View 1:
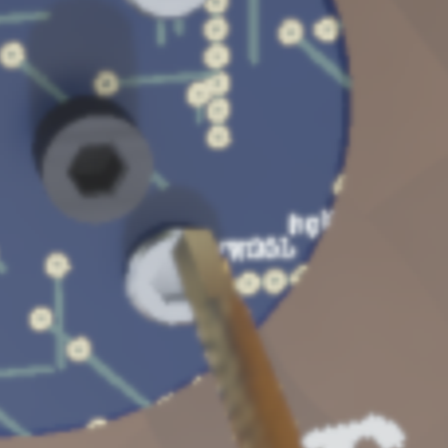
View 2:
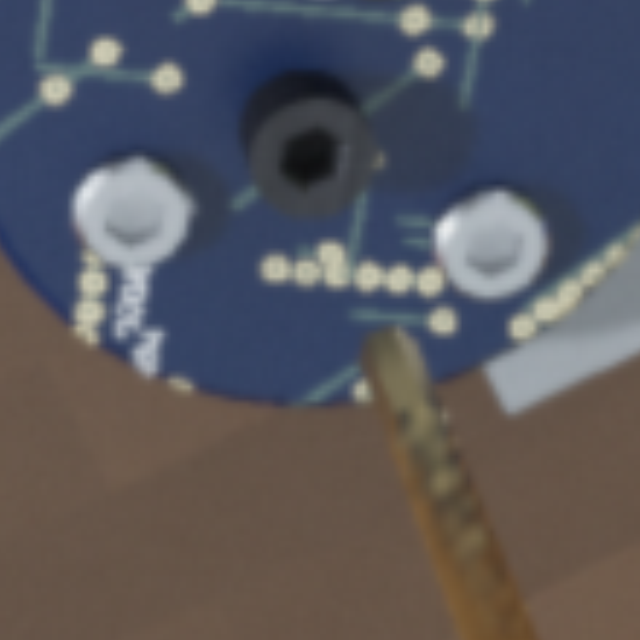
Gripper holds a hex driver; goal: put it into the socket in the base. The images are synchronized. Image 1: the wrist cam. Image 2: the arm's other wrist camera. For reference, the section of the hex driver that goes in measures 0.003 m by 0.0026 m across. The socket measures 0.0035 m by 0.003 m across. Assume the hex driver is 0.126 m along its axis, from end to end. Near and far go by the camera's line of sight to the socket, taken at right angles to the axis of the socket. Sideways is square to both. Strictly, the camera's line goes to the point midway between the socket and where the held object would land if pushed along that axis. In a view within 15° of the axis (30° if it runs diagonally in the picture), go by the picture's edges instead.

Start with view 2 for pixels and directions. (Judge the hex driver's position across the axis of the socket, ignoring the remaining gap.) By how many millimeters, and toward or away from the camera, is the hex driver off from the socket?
2.7 mm away from the camera.
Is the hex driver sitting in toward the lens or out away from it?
out
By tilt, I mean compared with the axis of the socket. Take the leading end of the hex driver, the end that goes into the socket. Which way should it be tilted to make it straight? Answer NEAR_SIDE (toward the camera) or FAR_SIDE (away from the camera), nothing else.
NEAR_SIDE
